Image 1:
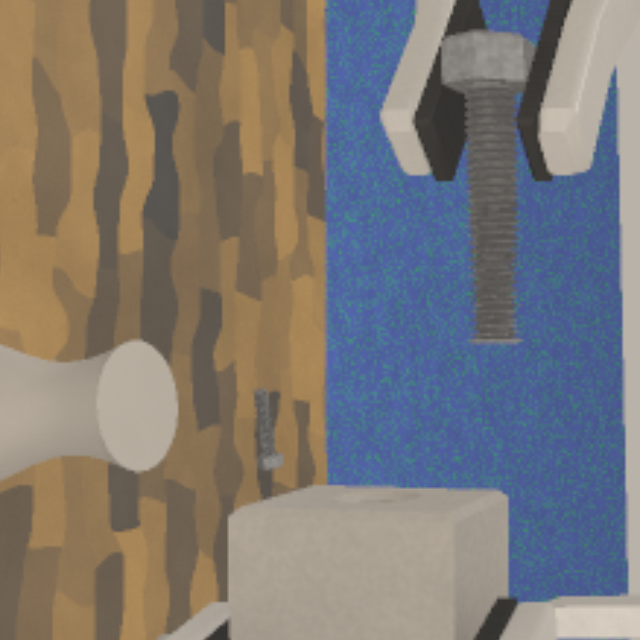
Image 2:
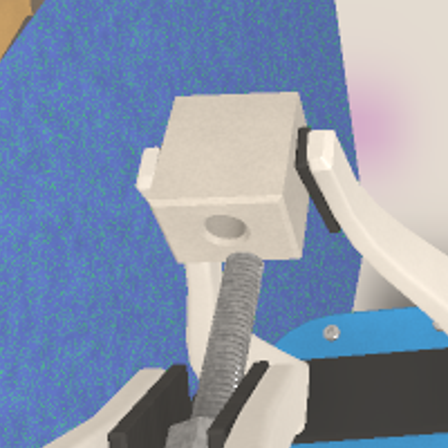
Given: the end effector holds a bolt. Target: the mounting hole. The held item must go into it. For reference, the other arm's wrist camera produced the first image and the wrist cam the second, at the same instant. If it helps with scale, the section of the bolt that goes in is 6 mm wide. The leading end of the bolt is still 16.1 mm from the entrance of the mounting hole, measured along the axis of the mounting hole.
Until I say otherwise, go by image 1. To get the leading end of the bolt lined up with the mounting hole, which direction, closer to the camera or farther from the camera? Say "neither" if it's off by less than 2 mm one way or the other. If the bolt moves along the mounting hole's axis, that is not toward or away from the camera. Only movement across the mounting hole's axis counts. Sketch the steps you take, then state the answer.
Image 1: leading end at (495, 342), mounting hole at (379, 496)
Image 2: leading end at (245, 262), mounting hole at (224, 230)
Let g be the gap along the axis, d the offset away from image 1's camera, and s the offset to the right in image 1
s ≈ 12.3 mm
In image 1 it looks 17.1 mm out along the axis: 0.99 g + 0.14 d - 0.01 s = 17.1
In image 2 it looks 3.9 mm across the axis (right is positive): -0.65 d + 0.76 s = 3.9
Solving: g = 16.2 mm, d = 8.4 mm
Answer: Closer
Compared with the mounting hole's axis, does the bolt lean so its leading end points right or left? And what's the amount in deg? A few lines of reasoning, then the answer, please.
Leading end at (495, 342)
30 mm back along its center line: (490, 75)
If it were straight, that would be at (496, 75)
The difference has a component of 5.5 px left
At about 9.08 px/mm, that's 5.5 / 9.08 = 0.6 mm
Its tail end leans asin(0.6 / 30) = 1° that way, so its leading end points right
Answer: 1° right
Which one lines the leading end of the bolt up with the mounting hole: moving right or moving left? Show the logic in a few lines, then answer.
Leading end at (495, 342), mounting hole at (379, 496)
Gap along the axis ≈ 16.1 mm
Pushed straight in, it lands at (495, 483)
Its miss has a component of 115.8 px right
Scale that way ≈ 9.39 px/mm
Offset = 115.8 / 9.39 = 12.3 mm
Answer: Left
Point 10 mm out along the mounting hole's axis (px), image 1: (378, 401)
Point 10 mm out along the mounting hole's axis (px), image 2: (215, 277)
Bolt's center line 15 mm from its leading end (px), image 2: (228, 346)
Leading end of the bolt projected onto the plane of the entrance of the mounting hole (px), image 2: (259, 183)
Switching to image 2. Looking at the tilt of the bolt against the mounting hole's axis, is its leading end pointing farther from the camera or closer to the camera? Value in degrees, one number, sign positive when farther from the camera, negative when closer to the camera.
0
